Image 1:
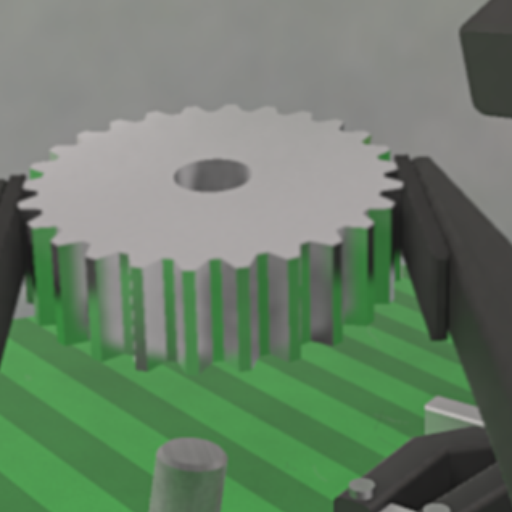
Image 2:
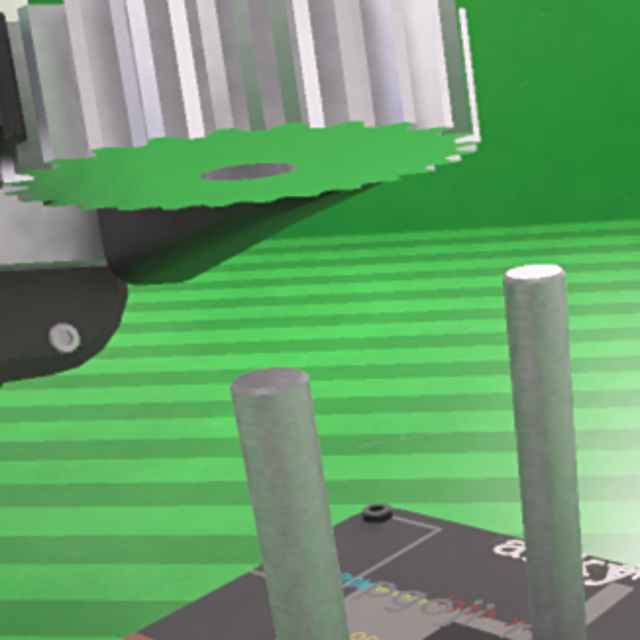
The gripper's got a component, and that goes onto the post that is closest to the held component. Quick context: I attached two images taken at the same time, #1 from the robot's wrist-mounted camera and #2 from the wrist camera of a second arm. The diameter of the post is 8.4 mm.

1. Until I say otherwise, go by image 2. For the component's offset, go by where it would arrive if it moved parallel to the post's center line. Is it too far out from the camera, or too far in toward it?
Too far in toward the camera, 3 mm.
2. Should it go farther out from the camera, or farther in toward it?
Farther out from the camera, 3 mm.
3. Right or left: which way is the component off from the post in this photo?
It's off to the right.
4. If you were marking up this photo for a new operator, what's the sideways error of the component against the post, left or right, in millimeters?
Right, 2 mm
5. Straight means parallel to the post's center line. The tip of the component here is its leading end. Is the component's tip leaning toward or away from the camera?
It's leaning toward the camera.
